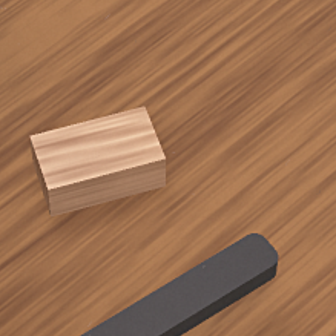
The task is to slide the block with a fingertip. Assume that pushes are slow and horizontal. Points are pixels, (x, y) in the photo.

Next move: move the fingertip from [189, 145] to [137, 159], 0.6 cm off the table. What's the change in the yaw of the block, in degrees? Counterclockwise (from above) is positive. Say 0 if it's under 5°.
0
